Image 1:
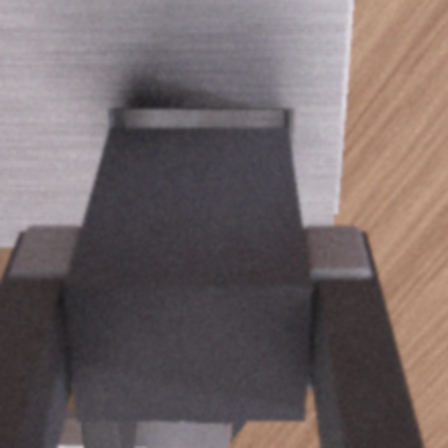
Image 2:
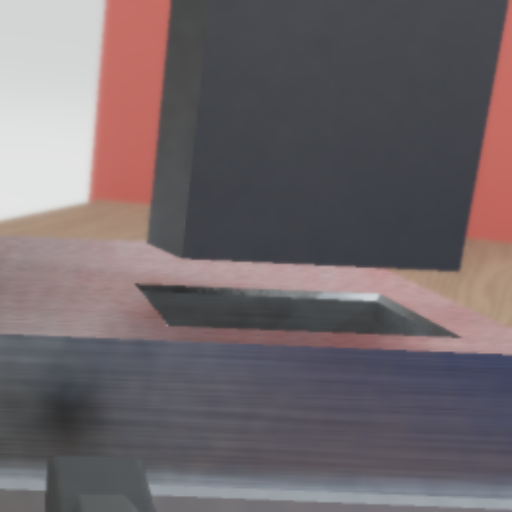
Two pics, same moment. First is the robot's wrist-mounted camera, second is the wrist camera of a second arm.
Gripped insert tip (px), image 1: [199, 183]
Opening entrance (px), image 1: [202, 165]
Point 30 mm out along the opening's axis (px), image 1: [197, 245]
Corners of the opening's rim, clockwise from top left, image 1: [112, 111], [289, 112], [285, 216], [119, 215]
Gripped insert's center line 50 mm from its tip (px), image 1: [191, 321]
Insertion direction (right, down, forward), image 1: [0.01, -0.51, 0.86]
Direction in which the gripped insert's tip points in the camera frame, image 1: [0.00, -0.44, 0.90]
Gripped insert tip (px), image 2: [290, 256]
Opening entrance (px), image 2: [284, 308]
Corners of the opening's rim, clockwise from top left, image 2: [141, 285], [376, 294], [452, 335], [174, 324]
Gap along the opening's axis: 8 mm
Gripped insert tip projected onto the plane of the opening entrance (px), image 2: [281, 308]
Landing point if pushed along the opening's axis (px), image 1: [200, 165]

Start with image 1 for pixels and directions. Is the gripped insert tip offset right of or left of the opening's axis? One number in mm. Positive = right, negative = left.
0

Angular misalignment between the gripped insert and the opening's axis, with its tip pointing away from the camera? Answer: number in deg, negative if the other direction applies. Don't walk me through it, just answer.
5

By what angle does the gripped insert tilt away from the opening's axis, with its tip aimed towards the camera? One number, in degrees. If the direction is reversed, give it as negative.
-5

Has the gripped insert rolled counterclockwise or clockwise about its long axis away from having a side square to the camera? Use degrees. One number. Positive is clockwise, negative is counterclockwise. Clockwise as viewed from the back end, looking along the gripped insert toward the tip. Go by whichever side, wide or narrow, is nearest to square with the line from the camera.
-4

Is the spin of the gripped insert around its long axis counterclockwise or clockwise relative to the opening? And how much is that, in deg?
0°

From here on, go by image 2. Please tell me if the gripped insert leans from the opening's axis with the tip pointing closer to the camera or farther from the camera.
Closer

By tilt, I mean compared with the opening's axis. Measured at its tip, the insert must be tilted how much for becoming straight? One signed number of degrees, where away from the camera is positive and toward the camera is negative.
+4°
